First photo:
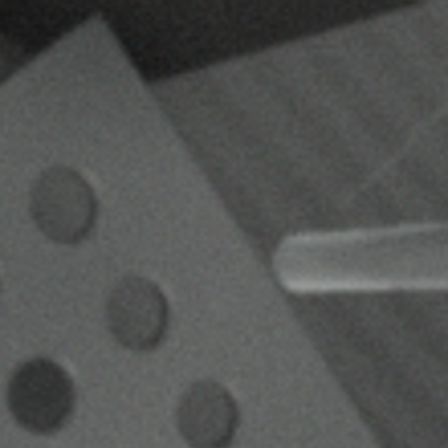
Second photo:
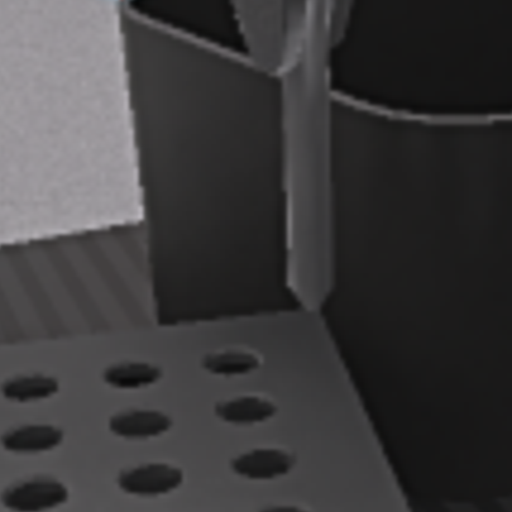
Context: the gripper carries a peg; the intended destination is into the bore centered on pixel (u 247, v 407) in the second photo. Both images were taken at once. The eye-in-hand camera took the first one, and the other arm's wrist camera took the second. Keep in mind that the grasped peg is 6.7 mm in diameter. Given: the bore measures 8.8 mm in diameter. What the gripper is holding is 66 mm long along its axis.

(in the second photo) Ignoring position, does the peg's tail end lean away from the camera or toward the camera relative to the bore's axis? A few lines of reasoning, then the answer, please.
Leading end at [312, 307]
30 mm back along its center line: [306, 118]
If it were straight, that would be at [301, 115]
The difference has a component of 2.4 px toward the camera
At about 2.29 px/mm, that's 2.4 / 2.29 = 1.0 mm
Its tail end leans asin(1.0 / 30) = 2° that way, so its leading end points away from the camera
=> toward

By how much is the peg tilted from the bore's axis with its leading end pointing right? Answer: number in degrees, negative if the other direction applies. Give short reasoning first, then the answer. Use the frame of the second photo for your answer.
Leading end at [312, 307]
30 mm back along its center line: [306, 118]
If it were straight, that would be at [301, 115]
The difference has a component of 4.9 px right
At about 7.06 px/mm, that's 4.9 / 7.06 = 0.7 mm
Its tail end leans asin(0.7 / 30) = 1° that way, so its leading end points left
=> -1

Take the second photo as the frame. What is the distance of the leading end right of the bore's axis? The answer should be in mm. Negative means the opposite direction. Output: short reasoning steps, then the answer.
Leading end at [312, 307], bore at [247, 407]
Gap along the axis ≈ 17.0 mm
Pushed straight in, it lands at [317, 403]
Its miss has a component of 71.1 px right
Scale that way ≈ 6.27 px/mm
Offset = 71.1 / 6.27 = 11.3 mm
=> 11.3
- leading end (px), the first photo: [279, 264]
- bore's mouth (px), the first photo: [141, 312]
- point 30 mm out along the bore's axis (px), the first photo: [265, 304]
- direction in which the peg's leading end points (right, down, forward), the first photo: [-0.56, 0.00, 0.83]
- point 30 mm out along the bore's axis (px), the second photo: [231, 231]
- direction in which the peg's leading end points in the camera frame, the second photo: [-0.02, 0.82, 0.58]
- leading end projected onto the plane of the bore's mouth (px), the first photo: [209, 270]
